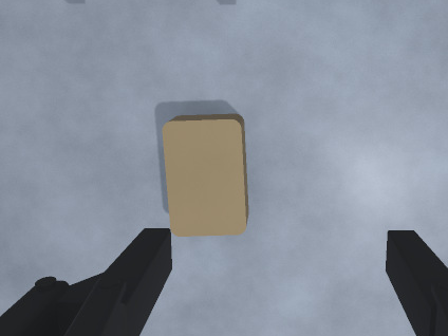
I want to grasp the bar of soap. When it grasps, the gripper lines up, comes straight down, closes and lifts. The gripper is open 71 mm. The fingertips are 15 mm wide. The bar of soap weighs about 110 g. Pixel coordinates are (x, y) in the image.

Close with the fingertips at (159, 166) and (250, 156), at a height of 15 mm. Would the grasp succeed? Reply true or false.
true
